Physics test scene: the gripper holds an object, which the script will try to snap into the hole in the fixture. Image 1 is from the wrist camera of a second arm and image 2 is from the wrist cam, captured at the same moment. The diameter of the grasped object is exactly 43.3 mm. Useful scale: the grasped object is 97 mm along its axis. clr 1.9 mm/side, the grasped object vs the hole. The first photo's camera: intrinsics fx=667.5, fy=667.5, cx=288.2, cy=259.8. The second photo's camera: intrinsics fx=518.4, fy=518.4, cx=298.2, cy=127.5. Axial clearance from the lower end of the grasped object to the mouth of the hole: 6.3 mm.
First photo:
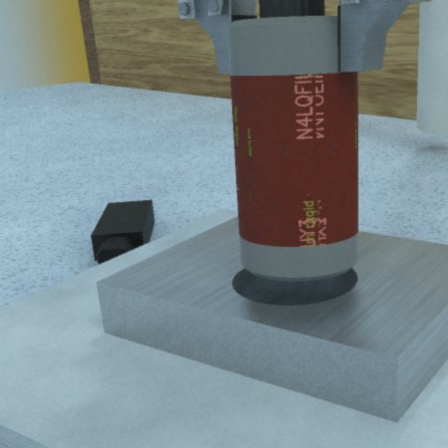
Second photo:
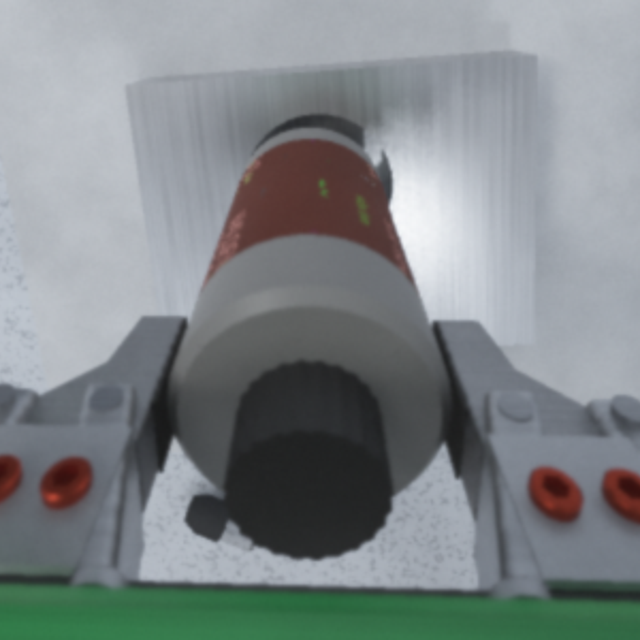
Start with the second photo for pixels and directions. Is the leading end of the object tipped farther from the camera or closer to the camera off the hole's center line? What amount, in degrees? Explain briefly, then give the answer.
Leading end at [310, 193]
50 mm back along its center line: [309, 286]
If it were straight, that would be at [301, 272]
The difference has a component of 13.8 px farther from the camera
At about 4.3 px/mm, that's 13.8 / 4.3 = 3.2 mm
Its tail end leans asin(3.2 / 50) = 4° that way, so its leading end points closer to the camera
So: closer, 4°
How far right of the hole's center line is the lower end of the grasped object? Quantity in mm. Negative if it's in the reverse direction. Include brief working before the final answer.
Leading end at [310, 193], hole at [318, 186]
Gap along the axis ≈ 6.3 mm
Pushed straight in, it lands at [311, 187]
Its miss has a component of 7.7 px left
Scale that way ≈ 3.15 px/mm
Offset = 7.7 / 3.15 = 2.4 mm
So: -2.4
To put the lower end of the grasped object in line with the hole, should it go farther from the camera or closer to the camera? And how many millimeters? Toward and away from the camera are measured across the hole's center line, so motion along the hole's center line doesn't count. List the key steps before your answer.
The second photo: leading end at [310, 193], hole at [318, 186]
The first photo: leading end at [299, 264], hole at [294, 278]
Let g be the gap along the axis, d the offset away from the second photo's camera, and s the offset to the right in the second photo
s ≈ -2.4 mm
In the second photo it looks 2.3 mm out along the axis: 0.32 g + 0.95 d + 0.02 s = 2.3
In the first photo it looks 5.3 mm out along the axis: 0.92 g + 0.29 d + 0.26 s = 5.3
Solving: g = 6.3 mm, d = 0.3 mm
So: closer, 0.3 mm
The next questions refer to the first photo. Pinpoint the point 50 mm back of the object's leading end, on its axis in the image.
[295, 126]
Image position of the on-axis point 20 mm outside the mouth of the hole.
[292, 228]
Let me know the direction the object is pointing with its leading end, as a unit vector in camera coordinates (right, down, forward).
[0.03, 0.96, 0.29]
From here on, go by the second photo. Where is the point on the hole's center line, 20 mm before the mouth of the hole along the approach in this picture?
[317, 209]
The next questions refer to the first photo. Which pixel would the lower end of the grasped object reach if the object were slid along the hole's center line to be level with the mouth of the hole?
[300, 279]
